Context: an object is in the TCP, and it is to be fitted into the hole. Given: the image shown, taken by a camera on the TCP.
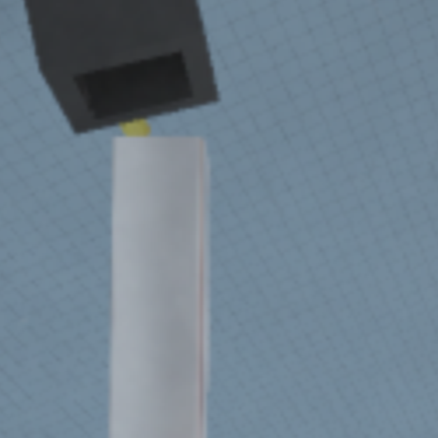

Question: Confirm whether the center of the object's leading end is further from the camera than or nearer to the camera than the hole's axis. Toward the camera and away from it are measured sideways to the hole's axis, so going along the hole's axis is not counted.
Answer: Further
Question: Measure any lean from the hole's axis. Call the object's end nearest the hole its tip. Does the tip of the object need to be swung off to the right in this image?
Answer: No.
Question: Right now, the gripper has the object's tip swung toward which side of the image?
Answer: Right
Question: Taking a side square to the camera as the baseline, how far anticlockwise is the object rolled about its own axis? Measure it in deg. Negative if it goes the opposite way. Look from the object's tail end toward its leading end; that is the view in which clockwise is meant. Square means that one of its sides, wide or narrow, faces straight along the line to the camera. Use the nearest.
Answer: 6
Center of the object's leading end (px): (162,152)
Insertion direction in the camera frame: [-0.23, -0.97, 0.08]
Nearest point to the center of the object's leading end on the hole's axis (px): (148,142)
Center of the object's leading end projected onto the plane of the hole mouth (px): (150,98)
